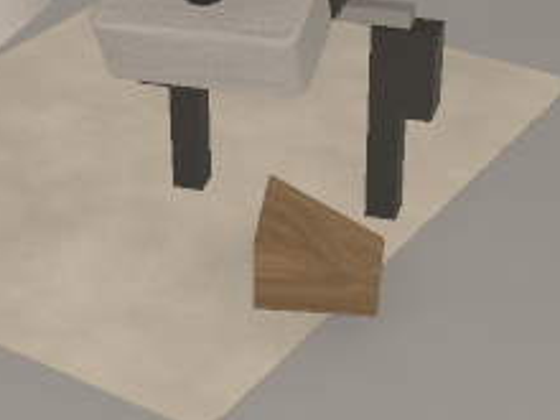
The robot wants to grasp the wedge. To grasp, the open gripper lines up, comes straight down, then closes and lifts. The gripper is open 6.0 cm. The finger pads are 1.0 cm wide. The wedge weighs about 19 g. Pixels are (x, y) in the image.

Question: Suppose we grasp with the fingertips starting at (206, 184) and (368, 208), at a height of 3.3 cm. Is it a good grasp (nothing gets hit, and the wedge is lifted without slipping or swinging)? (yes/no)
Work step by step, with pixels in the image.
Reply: Way in: clear.
Between the pads: nothing. They close 0.5 cm short of it.
Answer: no
